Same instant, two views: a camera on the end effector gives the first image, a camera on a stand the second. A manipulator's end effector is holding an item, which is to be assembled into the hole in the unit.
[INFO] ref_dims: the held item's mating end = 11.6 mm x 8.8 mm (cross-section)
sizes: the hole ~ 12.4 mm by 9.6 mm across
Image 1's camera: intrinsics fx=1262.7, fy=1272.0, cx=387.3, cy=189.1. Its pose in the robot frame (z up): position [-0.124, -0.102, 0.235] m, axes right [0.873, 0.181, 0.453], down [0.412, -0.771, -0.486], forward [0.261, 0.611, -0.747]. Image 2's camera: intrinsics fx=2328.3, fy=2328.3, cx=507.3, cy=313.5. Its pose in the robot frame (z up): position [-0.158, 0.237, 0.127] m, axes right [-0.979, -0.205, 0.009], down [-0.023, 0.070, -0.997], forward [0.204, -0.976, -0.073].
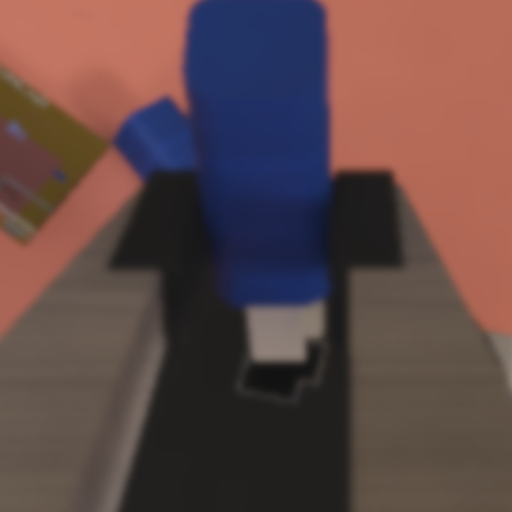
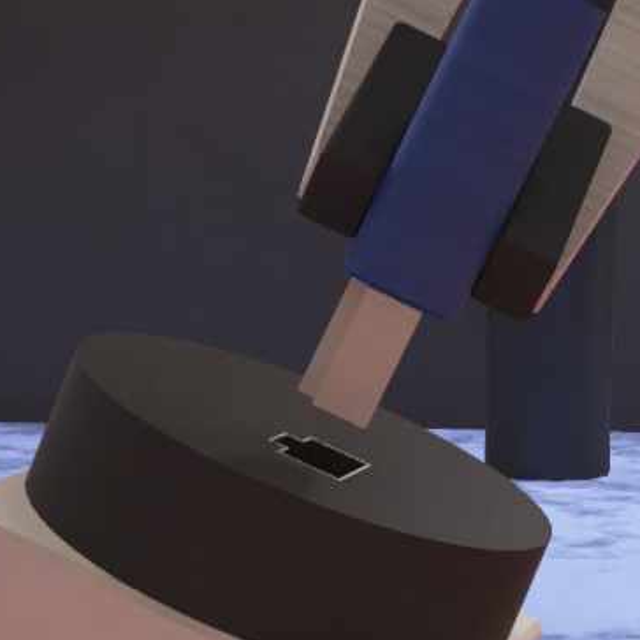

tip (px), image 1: [280, 322]
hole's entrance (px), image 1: [277, 354]
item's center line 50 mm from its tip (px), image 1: [257, 64]
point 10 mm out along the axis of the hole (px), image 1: [279, 315]
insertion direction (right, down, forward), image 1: [-0.09, 0.61, 0.79]
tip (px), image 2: [342, 409]
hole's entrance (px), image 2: [324, 458]
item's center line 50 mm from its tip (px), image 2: [536, 10]
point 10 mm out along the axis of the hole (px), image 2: [357, 379]
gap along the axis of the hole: 6 mm
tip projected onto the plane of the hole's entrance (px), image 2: [321, 459]
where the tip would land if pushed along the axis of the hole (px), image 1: [279, 347]
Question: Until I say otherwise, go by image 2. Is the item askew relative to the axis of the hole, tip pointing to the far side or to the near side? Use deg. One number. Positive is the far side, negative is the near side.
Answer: -1
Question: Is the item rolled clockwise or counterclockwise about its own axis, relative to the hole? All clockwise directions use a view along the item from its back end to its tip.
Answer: counterclockwise
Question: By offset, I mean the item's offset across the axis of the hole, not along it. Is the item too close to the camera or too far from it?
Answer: Too close
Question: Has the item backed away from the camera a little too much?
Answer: No
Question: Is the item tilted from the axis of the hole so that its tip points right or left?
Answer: left
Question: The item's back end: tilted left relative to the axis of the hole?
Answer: no
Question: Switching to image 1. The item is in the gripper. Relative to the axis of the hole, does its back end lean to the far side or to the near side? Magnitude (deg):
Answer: near side, 1°
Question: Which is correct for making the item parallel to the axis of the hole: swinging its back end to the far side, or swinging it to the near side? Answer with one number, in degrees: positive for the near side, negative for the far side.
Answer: -1
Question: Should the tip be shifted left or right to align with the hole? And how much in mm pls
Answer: 0 mm
